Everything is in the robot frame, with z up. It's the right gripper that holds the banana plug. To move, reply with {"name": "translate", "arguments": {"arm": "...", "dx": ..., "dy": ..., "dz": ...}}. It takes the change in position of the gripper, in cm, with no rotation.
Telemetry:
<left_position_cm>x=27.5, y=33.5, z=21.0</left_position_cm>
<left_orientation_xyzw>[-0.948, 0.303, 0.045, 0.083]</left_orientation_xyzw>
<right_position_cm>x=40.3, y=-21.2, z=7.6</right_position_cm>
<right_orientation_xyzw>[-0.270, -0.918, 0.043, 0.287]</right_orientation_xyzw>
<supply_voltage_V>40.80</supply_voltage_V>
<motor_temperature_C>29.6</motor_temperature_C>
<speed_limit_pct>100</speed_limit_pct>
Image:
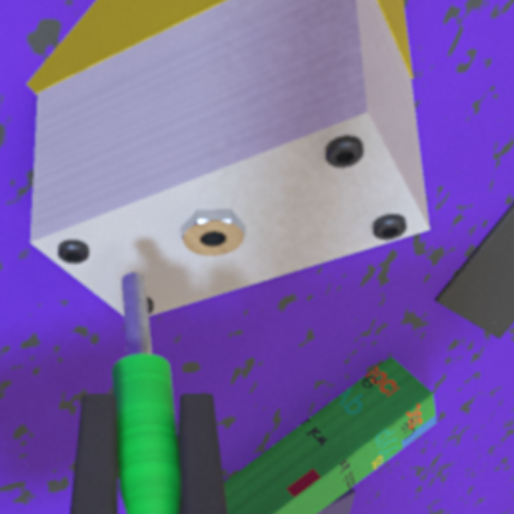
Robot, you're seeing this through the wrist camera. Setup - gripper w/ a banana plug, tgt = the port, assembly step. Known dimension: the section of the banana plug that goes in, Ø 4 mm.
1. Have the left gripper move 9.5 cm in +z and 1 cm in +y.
{"name": "translate", "arguments": {"arm": "left", "dx": 0.0, "dy": 1.0, "dz": 9.5}}
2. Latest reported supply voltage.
40.80 V
